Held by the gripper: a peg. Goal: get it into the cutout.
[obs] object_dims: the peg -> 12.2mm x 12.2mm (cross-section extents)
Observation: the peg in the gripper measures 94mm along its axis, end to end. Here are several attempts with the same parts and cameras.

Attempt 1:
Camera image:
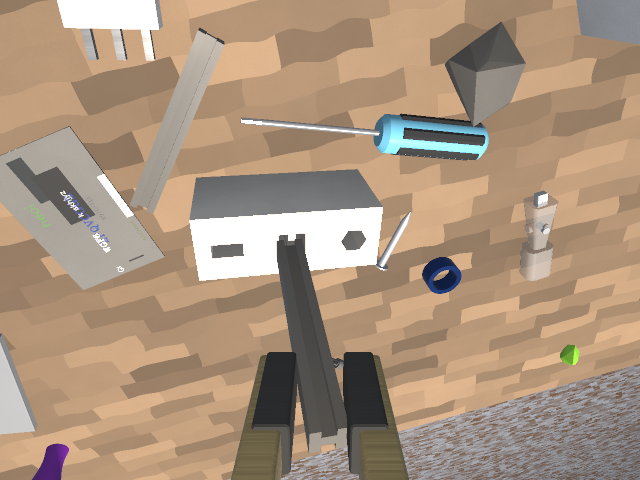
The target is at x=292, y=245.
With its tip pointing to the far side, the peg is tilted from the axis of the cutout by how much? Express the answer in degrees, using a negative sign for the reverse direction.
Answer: -5.5
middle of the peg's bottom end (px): x=289, y=249

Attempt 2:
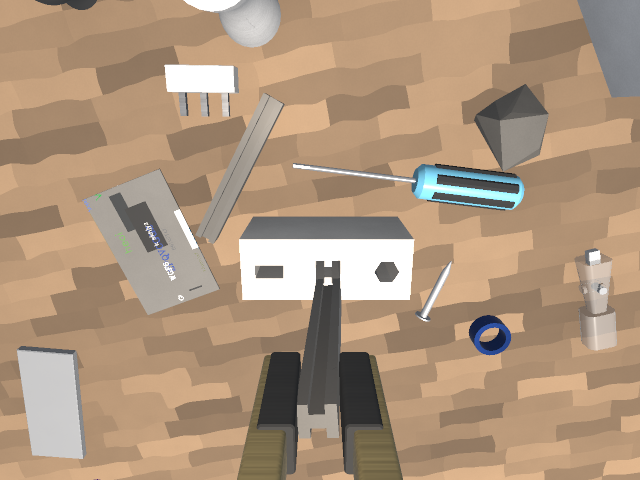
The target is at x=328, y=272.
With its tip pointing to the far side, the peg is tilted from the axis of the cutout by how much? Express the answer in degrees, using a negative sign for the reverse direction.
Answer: +0.2
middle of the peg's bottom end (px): x=328, y=289

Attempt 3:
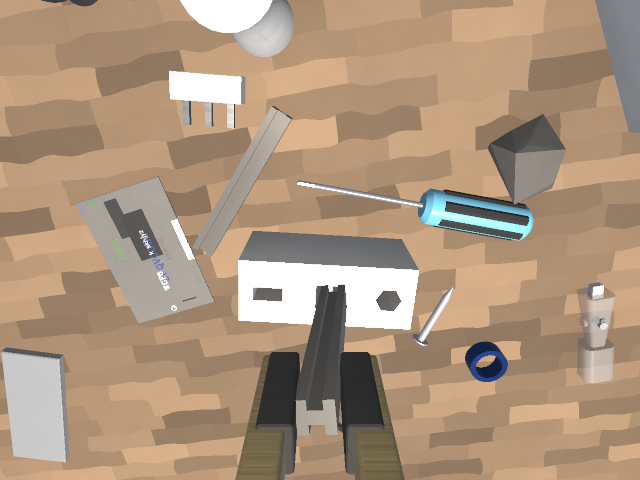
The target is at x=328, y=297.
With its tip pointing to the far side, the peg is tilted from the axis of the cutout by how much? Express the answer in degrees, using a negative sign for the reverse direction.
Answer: +4.9
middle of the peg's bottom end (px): x=334, y=295

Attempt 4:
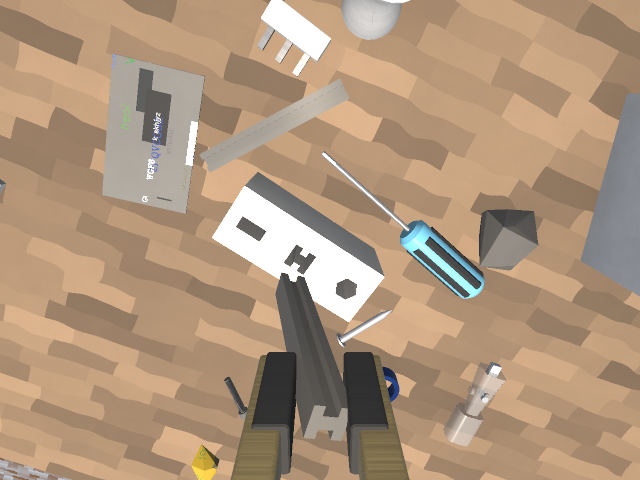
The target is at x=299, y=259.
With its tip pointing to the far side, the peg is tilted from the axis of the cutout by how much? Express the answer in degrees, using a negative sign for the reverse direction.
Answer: -0.1
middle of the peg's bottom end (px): x=289, y=285

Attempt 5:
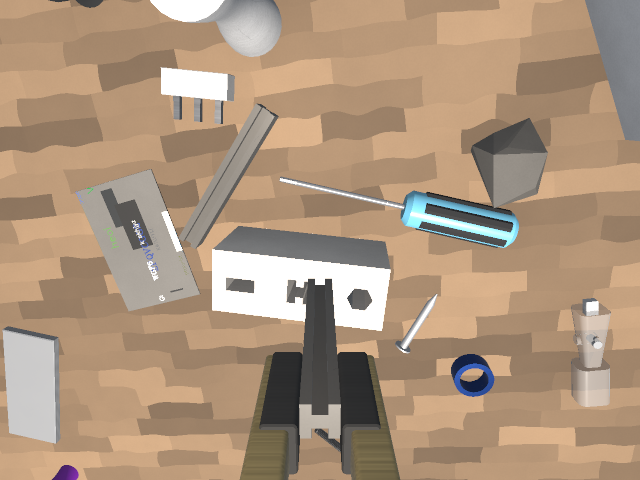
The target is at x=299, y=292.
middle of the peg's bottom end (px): x=320, y=289

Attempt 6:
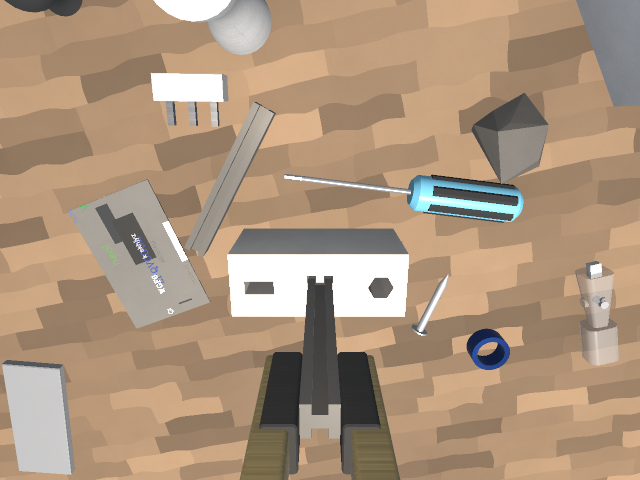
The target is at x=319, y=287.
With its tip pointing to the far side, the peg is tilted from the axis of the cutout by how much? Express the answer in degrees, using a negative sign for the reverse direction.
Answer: 0.0
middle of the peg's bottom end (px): x=319, y=289

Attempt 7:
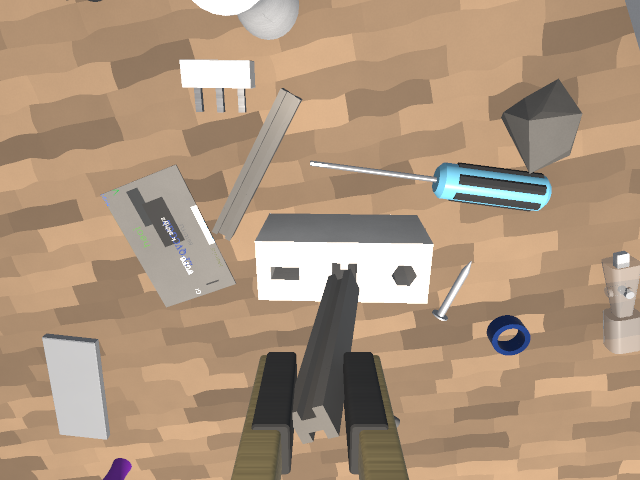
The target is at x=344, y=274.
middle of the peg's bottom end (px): x=344, y=282
